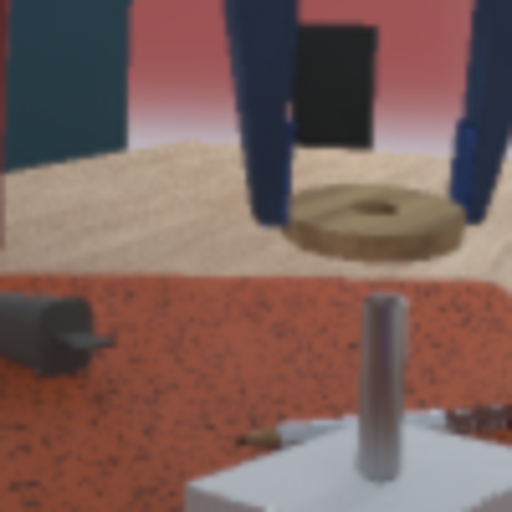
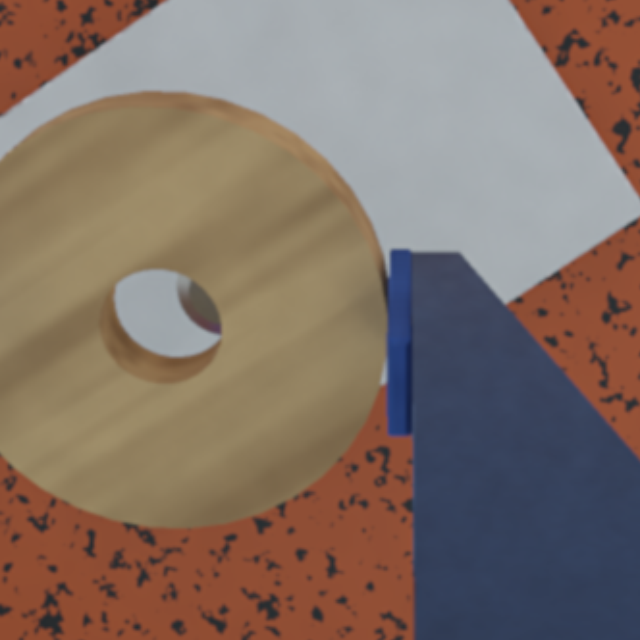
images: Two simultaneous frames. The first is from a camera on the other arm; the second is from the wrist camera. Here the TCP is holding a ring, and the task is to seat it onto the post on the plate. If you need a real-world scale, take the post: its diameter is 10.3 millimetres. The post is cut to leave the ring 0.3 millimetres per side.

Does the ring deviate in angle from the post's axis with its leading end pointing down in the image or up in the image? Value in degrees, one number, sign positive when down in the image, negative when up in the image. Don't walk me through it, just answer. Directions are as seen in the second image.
-9
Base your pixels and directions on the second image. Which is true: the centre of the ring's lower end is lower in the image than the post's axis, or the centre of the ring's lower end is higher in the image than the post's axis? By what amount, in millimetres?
higher, 1.7 mm
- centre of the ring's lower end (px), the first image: [372, 234]
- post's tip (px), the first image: [385, 294]
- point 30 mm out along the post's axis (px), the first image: [391, 160]
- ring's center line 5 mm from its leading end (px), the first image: [373, 212]
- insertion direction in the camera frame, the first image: [-0.06, 0.98, 0.19]
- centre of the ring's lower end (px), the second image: [173, 302]
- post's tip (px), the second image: [224, 290]
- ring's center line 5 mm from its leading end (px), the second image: [163, 323]
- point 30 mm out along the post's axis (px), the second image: [181, 367]
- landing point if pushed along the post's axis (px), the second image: [193, 273]
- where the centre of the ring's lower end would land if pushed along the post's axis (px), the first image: [369, 293]
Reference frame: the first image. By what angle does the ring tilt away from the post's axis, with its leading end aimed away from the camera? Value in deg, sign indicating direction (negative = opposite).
9
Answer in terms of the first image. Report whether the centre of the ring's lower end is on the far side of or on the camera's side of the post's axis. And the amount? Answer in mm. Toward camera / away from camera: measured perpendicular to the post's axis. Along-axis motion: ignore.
far side, 0.5 mm
